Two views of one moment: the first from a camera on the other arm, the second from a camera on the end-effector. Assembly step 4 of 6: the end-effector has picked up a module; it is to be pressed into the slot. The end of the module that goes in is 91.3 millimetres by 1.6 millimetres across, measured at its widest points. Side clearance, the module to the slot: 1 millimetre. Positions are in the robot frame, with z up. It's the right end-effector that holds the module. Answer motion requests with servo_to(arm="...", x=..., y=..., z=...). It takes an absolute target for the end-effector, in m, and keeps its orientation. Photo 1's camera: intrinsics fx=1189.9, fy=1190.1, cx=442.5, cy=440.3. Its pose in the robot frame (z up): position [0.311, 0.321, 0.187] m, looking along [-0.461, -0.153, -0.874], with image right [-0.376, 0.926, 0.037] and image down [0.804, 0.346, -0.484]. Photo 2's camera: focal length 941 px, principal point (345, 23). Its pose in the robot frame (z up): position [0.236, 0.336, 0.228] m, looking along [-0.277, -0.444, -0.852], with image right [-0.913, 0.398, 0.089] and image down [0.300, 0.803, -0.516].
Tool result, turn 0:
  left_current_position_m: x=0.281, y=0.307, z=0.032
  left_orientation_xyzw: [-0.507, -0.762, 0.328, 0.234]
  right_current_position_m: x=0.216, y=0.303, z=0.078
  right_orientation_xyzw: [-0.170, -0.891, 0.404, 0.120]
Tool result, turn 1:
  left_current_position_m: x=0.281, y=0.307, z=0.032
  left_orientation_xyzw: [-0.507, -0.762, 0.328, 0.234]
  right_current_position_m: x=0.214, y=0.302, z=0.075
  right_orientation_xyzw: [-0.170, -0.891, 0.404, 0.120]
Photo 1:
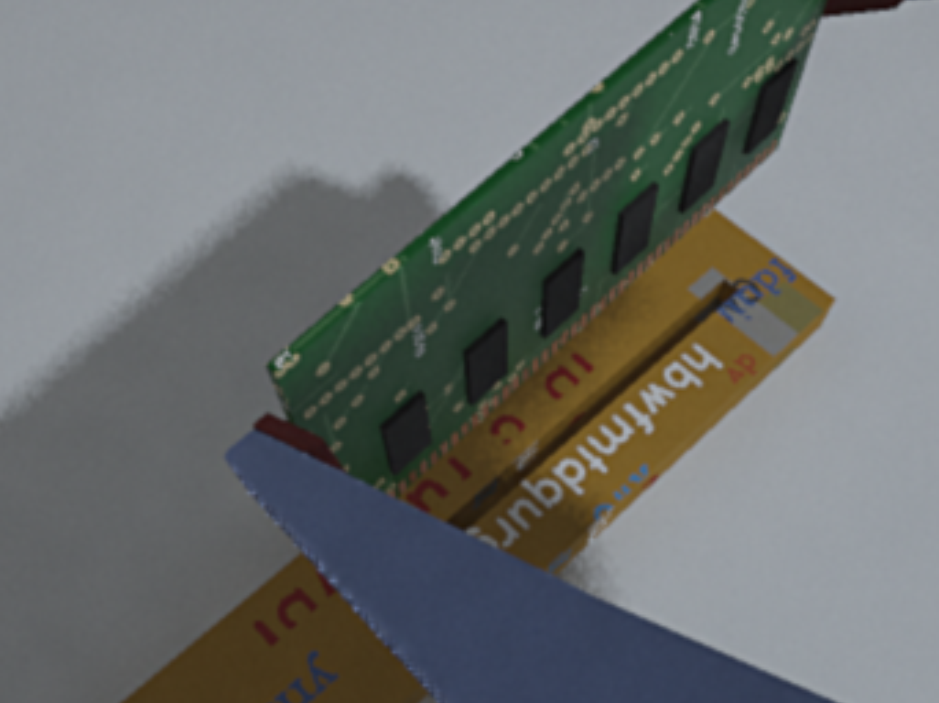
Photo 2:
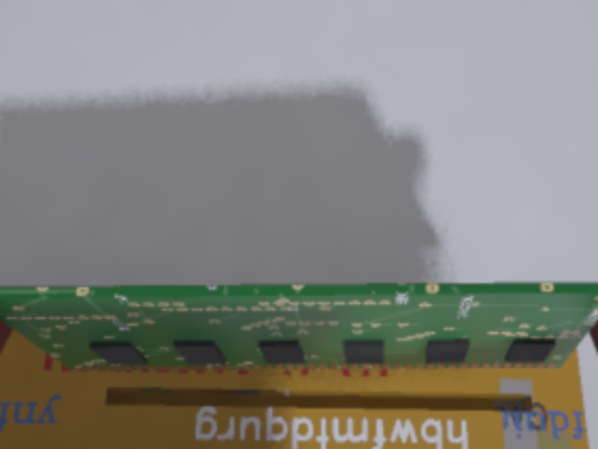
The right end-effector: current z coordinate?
0.075
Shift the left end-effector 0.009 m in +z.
servo_to(arm="left", x=0.281, y=0.307, z=0.041)
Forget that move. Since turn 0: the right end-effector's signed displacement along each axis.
x=-0.002, y=-0.001, z=-0.003
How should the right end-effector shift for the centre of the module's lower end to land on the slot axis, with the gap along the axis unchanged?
servo_to(arm="right", x=0.210, y=0.304, z=0.075)
